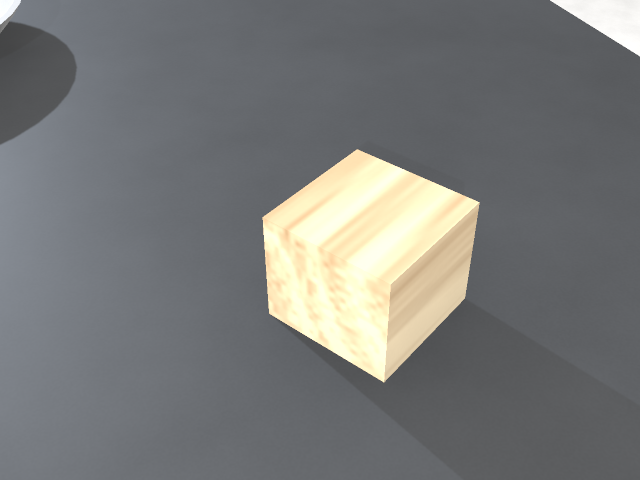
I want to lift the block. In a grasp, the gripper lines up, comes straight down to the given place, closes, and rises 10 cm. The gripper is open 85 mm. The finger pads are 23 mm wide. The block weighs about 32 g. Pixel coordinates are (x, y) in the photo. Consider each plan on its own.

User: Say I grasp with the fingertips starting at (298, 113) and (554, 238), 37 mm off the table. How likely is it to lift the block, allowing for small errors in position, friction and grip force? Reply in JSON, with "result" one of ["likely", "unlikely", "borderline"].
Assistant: {"result": "unlikely"}

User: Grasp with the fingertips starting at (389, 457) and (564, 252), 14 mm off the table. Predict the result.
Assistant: The fingers miss it, and close on air.
